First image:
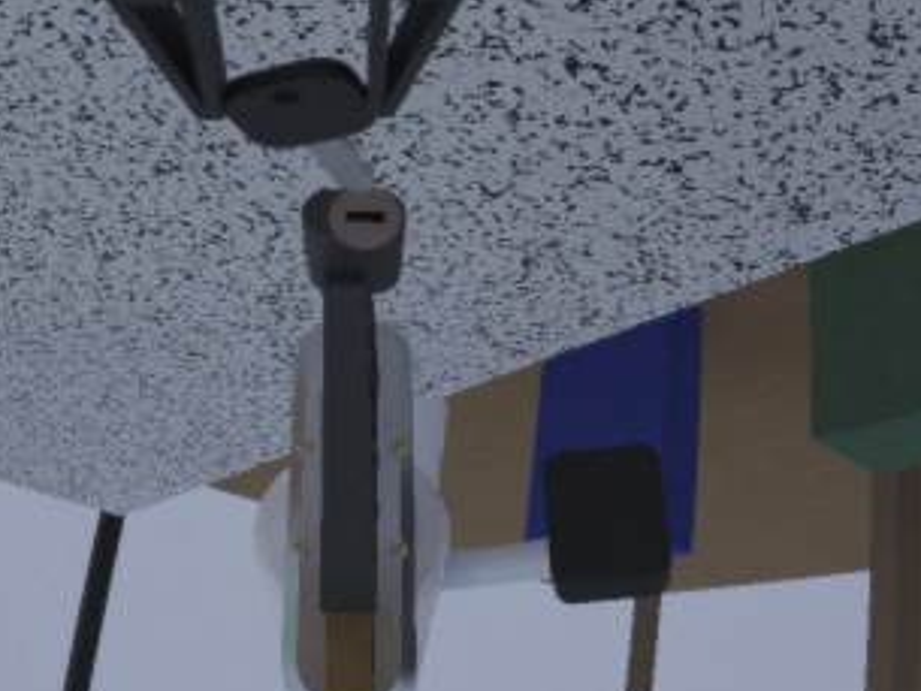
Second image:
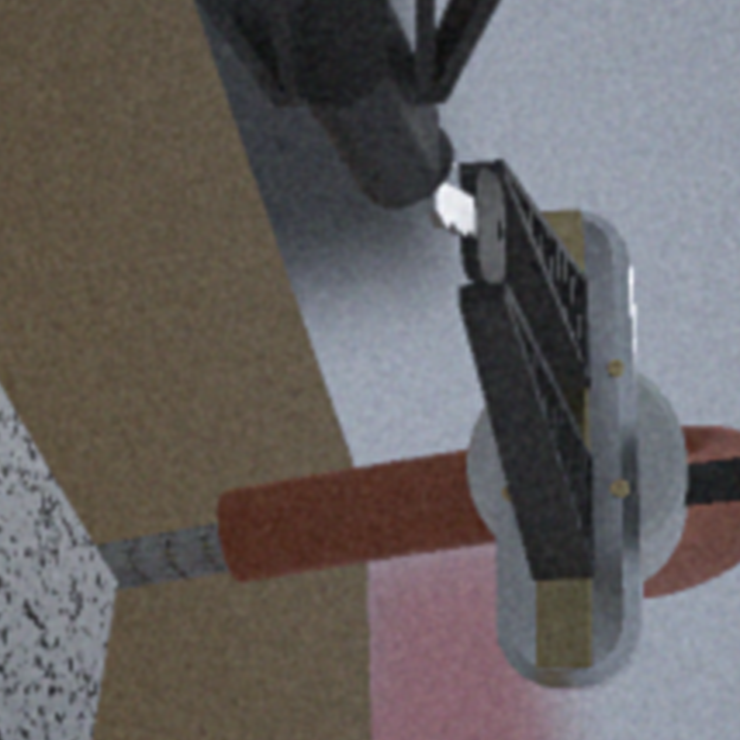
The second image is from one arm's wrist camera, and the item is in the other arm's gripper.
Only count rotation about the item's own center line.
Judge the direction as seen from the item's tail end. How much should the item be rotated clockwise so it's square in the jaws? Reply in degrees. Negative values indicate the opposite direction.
+4
